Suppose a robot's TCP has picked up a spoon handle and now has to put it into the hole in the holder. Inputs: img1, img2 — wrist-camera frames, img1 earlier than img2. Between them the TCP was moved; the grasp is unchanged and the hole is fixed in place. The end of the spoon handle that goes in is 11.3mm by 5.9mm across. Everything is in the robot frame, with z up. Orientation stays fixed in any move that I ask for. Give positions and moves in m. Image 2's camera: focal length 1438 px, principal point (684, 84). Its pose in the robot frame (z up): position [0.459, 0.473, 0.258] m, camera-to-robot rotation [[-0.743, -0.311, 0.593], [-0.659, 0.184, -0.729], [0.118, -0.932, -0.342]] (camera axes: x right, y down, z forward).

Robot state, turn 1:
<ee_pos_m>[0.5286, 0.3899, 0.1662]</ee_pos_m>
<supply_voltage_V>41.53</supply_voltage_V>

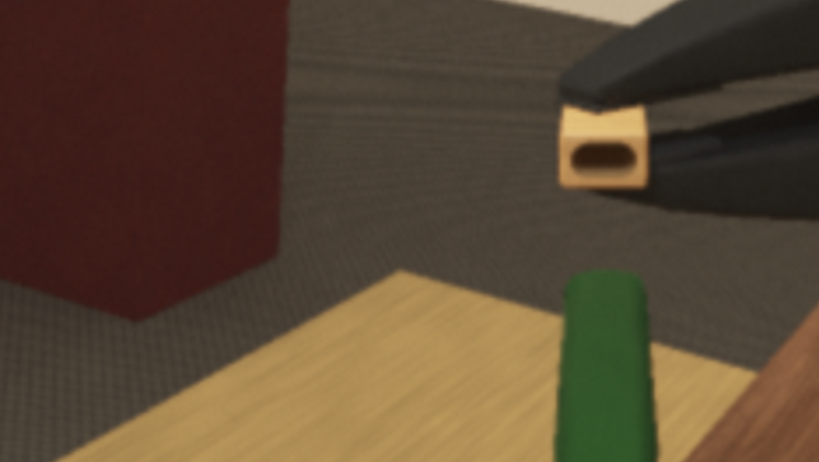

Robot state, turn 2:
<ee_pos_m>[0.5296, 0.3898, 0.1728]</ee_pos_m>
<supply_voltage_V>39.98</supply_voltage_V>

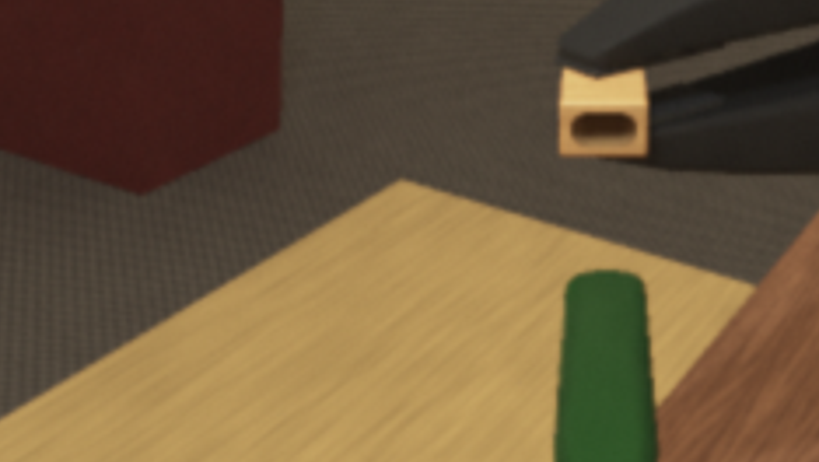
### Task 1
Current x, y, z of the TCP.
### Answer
[0.5296, 0.3898, 0.1728]
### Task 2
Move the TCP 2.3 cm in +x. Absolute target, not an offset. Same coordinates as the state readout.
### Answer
[0.5526, 0.3898, 0.1728]
